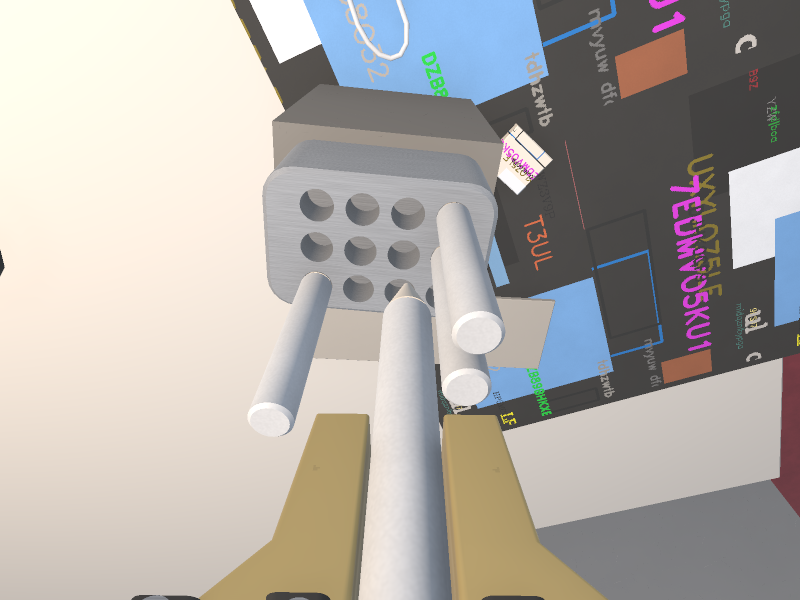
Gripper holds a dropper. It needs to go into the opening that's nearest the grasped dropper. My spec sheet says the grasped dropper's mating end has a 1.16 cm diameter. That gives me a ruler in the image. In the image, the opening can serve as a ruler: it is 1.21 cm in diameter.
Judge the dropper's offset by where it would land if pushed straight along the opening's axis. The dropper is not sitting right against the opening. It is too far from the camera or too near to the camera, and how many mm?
Too far from the camera, by 4.6 mm.
